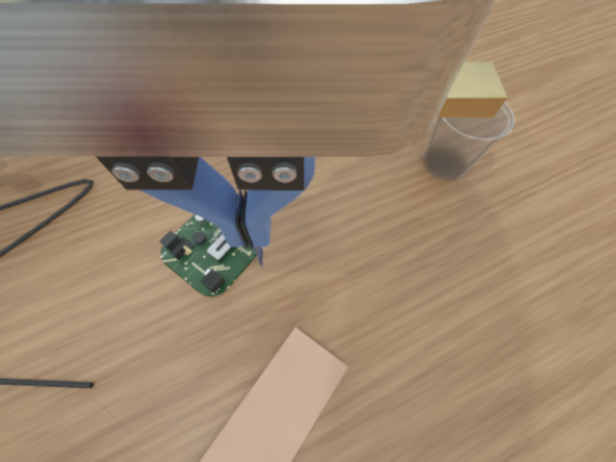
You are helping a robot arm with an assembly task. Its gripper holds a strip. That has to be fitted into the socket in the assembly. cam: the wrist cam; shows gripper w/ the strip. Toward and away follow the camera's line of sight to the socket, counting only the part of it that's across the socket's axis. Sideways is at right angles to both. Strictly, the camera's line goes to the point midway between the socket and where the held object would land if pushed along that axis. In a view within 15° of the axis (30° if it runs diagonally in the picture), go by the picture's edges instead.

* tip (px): [263, 261]
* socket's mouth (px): [222, 243]
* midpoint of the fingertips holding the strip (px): [250, 233]
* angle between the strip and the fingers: 3°
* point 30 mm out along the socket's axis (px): [207, 217]
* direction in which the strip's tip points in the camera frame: [0.03, 0.47, 0.88]
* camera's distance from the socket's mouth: 17.3 cm
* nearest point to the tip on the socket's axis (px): [220, 239]
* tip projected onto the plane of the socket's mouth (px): [264, 265]
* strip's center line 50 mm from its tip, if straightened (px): [246, 212]
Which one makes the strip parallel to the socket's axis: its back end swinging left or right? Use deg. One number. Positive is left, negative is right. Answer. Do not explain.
-1
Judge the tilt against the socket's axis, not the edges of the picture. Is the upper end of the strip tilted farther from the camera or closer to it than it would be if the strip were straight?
farther
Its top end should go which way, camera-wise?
Toward the camera.
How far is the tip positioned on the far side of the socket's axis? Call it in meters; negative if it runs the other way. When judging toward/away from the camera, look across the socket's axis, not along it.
-0.023
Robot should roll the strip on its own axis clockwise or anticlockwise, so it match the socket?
clockwise
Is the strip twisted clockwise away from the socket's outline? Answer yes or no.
No
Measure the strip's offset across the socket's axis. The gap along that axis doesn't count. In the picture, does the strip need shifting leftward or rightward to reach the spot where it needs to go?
It needs shifting leftward.
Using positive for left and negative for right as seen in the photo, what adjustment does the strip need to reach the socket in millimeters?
+15 mm
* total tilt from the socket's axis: 3°
